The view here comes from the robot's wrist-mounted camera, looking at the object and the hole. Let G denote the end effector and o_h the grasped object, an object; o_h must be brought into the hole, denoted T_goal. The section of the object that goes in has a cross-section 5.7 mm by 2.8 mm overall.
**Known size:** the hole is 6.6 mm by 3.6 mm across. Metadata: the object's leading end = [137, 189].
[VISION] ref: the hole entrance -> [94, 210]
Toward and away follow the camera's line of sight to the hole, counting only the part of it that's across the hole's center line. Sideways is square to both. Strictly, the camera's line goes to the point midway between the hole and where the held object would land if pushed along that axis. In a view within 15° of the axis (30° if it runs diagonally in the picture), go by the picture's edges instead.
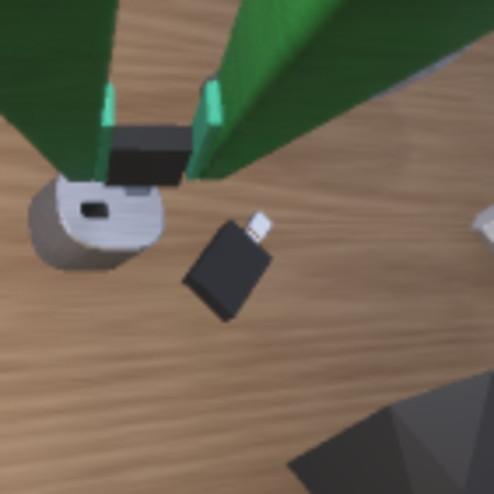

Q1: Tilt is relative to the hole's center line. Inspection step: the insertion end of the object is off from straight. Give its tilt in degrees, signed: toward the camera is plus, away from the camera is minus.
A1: -23°
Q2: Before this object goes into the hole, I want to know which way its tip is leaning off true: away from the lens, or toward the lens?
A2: Away from the lens
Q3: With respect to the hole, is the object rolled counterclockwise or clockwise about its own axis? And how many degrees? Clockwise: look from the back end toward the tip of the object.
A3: Hard to tell from this view: somewhere between 15° clockwise and 23° counterclockwise. I'd look again from closer, or from another side.
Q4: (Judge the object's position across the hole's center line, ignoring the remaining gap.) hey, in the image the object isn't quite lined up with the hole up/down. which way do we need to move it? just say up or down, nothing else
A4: up
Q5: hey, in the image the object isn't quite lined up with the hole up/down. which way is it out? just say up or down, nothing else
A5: down
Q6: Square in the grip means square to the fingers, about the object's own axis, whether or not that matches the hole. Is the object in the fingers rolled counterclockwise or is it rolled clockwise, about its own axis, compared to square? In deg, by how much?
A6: Can't tell exactly from this view: somewhere between 32° clockwise and 7° counterclockwise. A closer look or another angle would help.
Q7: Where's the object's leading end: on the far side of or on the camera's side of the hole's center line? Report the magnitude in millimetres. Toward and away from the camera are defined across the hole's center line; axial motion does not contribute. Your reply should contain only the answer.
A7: far side, 3 mm
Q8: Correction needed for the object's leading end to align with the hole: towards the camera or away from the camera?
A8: towards
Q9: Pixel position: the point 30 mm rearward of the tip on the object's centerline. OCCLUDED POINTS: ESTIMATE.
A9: [150, 139]
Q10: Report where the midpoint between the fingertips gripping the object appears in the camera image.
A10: [144, 163]
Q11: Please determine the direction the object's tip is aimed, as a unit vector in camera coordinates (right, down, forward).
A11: [-0.01, 0.34, 0.94]
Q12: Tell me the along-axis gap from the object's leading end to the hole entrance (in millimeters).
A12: 13 mm
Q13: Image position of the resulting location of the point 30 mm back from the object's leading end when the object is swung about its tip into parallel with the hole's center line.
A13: [216, 129]
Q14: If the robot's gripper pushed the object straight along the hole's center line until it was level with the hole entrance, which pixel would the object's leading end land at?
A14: [109, 210]
